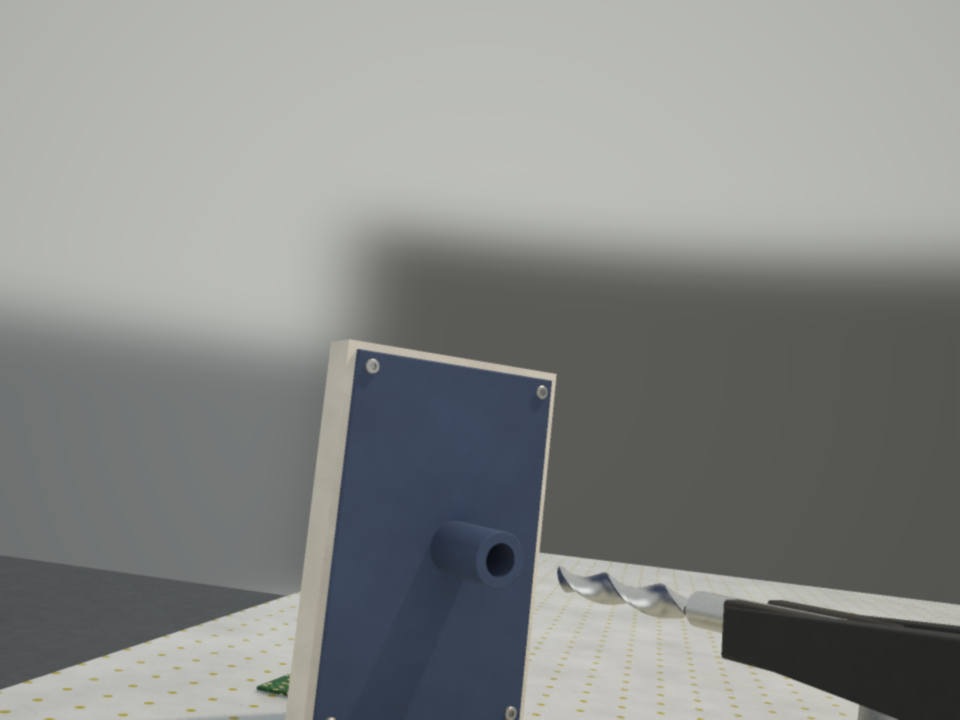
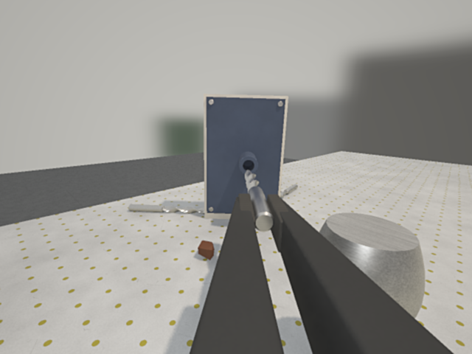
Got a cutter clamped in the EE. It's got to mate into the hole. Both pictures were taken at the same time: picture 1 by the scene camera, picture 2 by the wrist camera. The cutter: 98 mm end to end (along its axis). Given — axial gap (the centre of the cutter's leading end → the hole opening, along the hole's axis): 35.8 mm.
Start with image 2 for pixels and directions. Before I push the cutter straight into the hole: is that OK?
Yes. It's lined up and straight, so slide it straight in.
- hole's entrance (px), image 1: (500, 560)
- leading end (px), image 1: (563, 579)
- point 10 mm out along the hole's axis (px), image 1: (517, 564)
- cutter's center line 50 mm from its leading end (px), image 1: (684, 605)
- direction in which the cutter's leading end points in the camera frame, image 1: [-0.55, 0.06, 0.84]
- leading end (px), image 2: (249, 174)
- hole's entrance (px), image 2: (248, 165)
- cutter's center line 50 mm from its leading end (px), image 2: (254, 191)
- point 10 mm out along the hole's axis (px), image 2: (248, 167)
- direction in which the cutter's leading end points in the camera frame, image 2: [0.00, -0.22, 0.98]
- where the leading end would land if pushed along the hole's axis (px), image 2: (248, 166)
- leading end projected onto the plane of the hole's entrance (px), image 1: (499, 561)
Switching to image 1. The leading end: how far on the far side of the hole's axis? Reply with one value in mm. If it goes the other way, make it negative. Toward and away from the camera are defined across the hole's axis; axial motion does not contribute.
0
